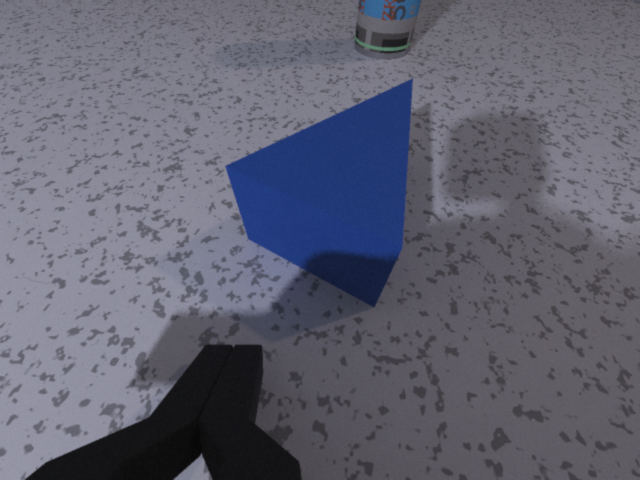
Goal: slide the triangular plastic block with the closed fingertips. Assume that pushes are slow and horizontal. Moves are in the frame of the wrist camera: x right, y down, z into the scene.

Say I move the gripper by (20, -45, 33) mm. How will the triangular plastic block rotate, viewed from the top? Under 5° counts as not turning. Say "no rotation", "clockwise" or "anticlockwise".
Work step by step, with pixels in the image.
The push goes from (234, 360) to (300, 231).
In the image, it goes mostly up.
The center of mass is at (346, 189). Projected to the push's height, it's at (343, 211).
The push's line passes left of the center of mass.
Pushing up, left of the center of mass, turns it clockwise.
Answer: clockwise

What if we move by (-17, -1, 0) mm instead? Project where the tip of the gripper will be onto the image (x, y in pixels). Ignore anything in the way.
(183, 358)
